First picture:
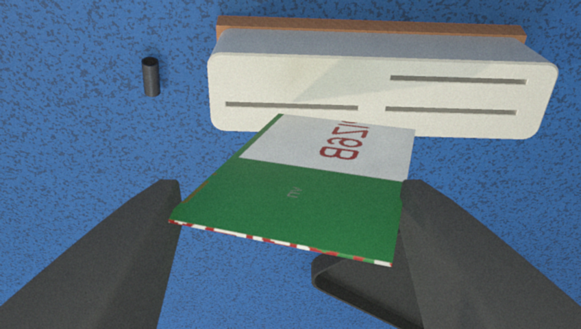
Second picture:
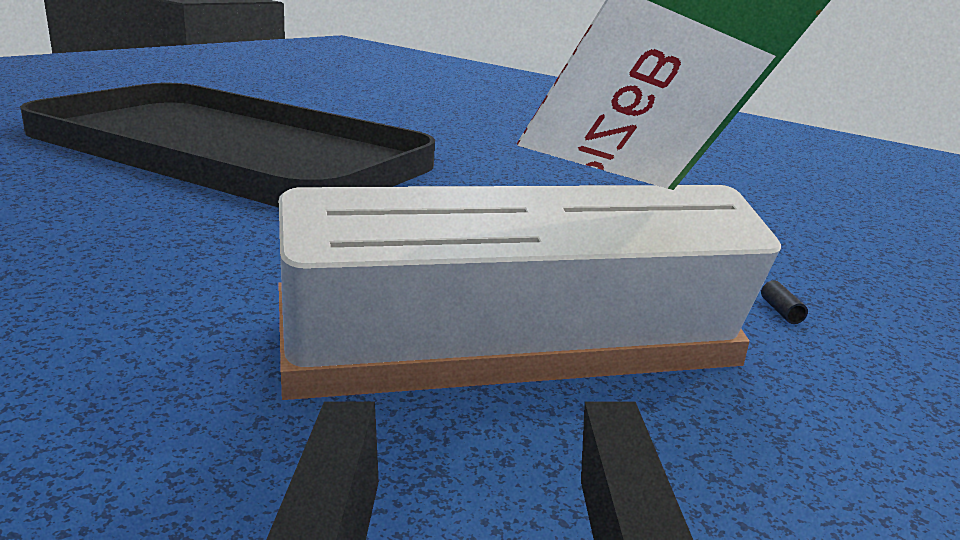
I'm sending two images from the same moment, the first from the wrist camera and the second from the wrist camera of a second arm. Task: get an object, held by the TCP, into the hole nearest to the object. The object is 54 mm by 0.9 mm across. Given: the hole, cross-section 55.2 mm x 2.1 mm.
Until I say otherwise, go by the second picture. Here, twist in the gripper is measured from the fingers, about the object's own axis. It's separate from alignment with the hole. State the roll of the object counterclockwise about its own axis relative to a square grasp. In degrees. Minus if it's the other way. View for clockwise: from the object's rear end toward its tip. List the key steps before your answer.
Across its tip, its midline runs from [521, 146] to [669, 188]
Square in the fingers, that would run from [521, 147] to [668, 187]
So it's rolled about 1° clockwise
=> -1
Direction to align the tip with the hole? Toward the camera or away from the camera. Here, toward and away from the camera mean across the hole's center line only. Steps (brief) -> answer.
The second picture: tip at [599, 168], hole at [651, 207]
The first picture: tip at [344, 121], hole at [292, 106]
Let g be the gap along the axis, d the offset away from the second picture's camera, and s the offset to the right in the second picture
s ≈ -17.5 mm
In the second picture it looks 6.0 mm out along the axis: 0.86 g + 0.52 d + 0.02 s = 6.0
In the first picture it looks 20.3 mm across the axis (right is positive): -0.54 d - 0.84 s = 20.3
Solving: g = 13.7 mm, d = -10.4 mm
=> Away
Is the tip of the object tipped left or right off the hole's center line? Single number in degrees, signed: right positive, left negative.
-19
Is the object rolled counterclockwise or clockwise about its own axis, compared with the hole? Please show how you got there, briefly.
Across its tip, its midline runs from [521, 146] to [669, 188]
Matched to the hole, that would run from [520, 144] to [670, 190]
So it's rolled about 2° counterclockwise
=> Counterclockwise
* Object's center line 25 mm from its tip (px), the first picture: [330, 144]
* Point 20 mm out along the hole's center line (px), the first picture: [292, 128]
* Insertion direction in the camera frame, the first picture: [0.00, -0.53, 0.85]
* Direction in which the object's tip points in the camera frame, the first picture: [0.30, -0.39, 0.87]
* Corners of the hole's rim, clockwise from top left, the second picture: [563, 207], [732, 204], [735, 208], [566, 211]
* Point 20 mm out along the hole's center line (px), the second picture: [672, 149]
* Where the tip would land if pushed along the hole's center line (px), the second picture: [588, 209]
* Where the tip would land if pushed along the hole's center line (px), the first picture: [340, 107]
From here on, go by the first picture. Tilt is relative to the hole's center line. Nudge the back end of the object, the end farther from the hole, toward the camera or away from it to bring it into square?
Away from it
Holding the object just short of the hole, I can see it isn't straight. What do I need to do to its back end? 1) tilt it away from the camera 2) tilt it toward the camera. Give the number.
1
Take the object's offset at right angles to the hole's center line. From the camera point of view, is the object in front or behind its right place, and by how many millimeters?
Behind, 3.3 mm
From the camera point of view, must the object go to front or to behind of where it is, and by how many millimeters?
To front, 3.3 mm
